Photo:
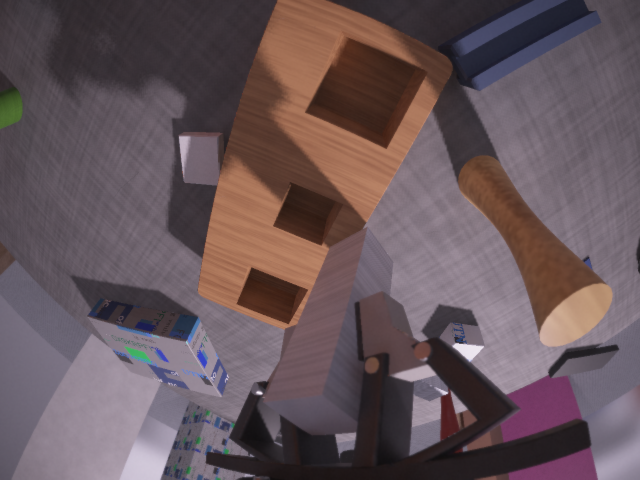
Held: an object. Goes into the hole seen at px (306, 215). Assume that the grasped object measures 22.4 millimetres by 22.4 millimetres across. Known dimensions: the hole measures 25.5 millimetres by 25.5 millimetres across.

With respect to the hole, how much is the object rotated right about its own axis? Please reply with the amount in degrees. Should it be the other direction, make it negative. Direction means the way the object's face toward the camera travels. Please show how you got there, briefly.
Across its tip, its midline runs from (348, 237) to (374, 270)
Matched to the hole, that would run from (341, 243) to (381, 264)
So it's rolled about 28° right
Answer: 28
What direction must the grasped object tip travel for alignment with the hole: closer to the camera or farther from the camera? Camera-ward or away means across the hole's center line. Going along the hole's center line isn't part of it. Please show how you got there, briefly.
Tip at (361, 254), hole at (306, 215)
Gap along the axis ≈ 2.4 mm
Pushed straight in, it lands at (361, 251)
Its miss has a component of 27.9 px farther from the camera
Scale that way ≈ 1.76 px/mm
Offset = 27.9 / 1.76 = 15.9 mm
Answer: closer
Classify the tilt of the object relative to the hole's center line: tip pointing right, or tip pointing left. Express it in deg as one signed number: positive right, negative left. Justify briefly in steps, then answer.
Tip at (361, 254)
50 mm back along its center line: (341, 332)
If it were straight, that would be at (359, 338)
The difference has a component of 19.5 px left
At about 2.79 px/mm, that's 19.5 / 2.79 = 7.0 mm
Its tail end leans asin(7.0 / 50) = 8° that way, so its tip points right
Answer: 8
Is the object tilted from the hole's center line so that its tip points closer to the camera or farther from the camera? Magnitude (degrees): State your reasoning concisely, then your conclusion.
Tip at (361, 254)
50 mm back along its center line: (341, 332)
If it were straight, that would be at (359, 338)
The difference has a component of 2.9 px closer to the camera
At about 1.69 px/mm, that's 2.9 / 1.69 = 1.7 mm
Its tail end leans asin(1.7 / 50) = 2° that way, so its tip points farther from the camera
Answer: farther, 2°
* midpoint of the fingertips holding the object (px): (340, 319)
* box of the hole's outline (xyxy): [272, 181, 343, 246]
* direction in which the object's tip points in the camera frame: [0.25, -0.51, 0.82]
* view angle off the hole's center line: 31°
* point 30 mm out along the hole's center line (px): (294, 255)
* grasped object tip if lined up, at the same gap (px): (305, 218)
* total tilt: 8°
